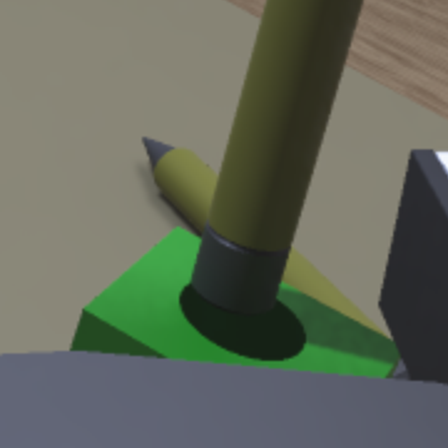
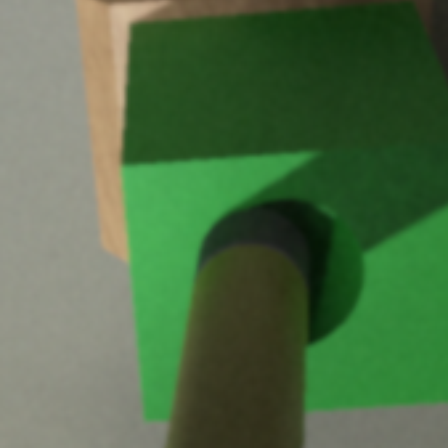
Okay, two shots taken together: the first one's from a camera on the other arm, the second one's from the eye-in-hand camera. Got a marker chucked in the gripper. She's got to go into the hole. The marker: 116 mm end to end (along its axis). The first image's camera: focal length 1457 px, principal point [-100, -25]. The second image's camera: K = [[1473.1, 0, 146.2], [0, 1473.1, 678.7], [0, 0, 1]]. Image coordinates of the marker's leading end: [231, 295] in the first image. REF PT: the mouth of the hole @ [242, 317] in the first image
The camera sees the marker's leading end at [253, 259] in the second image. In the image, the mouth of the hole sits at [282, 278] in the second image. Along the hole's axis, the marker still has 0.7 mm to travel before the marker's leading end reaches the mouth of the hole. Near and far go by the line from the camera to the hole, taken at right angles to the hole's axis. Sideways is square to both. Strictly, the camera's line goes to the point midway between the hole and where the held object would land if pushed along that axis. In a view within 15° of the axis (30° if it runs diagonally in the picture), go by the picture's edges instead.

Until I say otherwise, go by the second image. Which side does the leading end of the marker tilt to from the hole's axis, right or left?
Right
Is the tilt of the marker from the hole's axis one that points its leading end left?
No
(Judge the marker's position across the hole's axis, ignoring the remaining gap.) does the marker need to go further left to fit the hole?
no
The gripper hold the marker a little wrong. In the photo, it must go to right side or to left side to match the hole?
Right side
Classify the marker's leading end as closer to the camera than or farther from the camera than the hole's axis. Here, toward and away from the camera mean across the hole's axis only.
Closer
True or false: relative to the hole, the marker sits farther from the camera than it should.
False
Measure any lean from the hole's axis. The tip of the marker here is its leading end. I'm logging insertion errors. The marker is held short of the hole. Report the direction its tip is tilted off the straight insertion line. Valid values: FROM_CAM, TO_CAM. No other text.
FROM_CAM
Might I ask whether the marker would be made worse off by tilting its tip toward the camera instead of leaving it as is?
No
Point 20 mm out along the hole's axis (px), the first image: [284, 206]
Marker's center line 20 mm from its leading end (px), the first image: [264, 178]
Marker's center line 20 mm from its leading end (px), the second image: [246, 334]
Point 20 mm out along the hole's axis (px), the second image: [293, 362]
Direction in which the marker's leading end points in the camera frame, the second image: [0.10, -0.62, 0.78]
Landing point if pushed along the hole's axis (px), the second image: [253, 256]
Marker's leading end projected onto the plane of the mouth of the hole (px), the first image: [229, 299]
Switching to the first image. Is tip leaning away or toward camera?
toward
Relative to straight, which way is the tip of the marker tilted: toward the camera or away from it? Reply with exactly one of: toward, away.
toward
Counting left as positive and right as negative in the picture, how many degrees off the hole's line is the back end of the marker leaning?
4°
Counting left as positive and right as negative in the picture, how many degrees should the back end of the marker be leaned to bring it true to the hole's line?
-4°
